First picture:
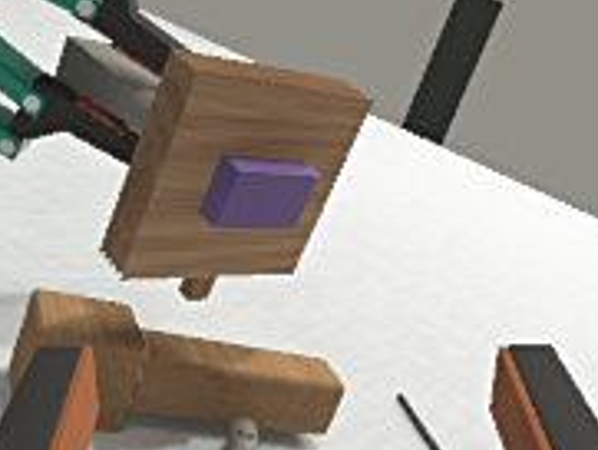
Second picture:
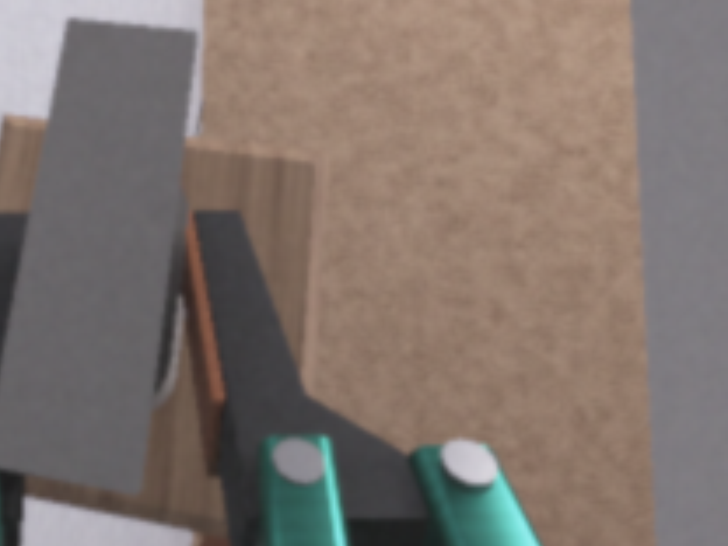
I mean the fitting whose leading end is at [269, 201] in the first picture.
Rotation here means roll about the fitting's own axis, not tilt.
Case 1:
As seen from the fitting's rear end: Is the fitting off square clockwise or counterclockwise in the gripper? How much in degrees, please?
Clockwise, 10 deg

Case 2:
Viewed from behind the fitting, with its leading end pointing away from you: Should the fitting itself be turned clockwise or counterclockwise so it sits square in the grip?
Counterclockwise

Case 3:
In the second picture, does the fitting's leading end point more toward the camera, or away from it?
Away

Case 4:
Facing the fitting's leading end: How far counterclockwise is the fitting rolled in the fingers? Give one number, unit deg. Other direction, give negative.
10

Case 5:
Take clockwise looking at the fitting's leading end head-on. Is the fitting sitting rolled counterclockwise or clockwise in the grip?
Counterclockwise
